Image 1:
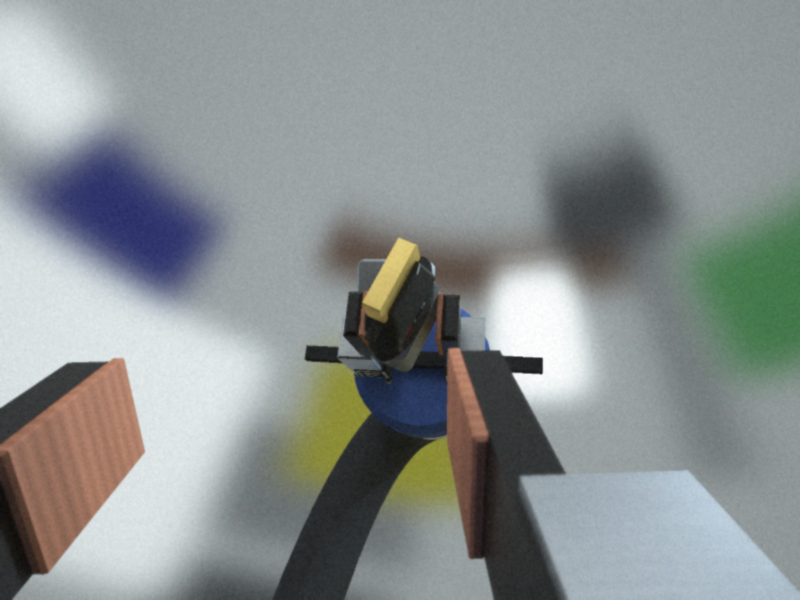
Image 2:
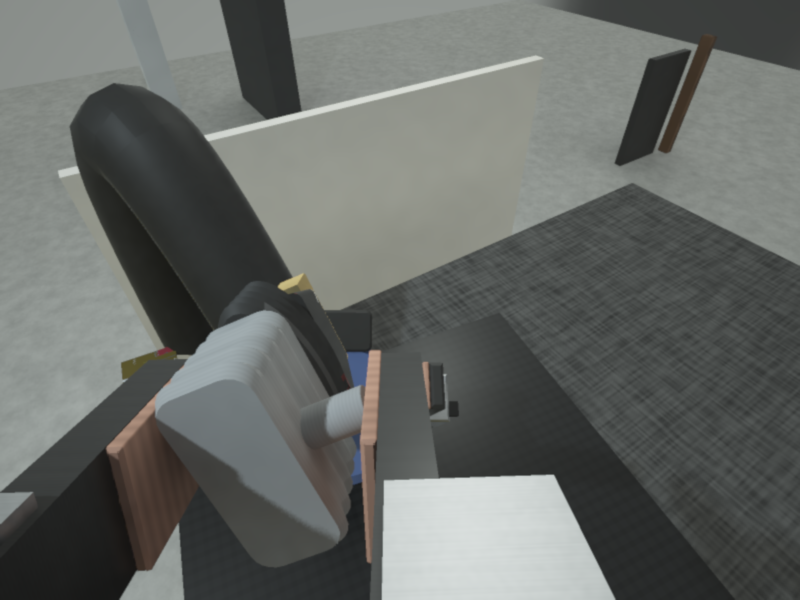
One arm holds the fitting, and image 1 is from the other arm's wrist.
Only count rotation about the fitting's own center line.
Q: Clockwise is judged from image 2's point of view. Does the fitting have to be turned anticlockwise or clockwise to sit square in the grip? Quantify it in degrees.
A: Clockwise, 22°
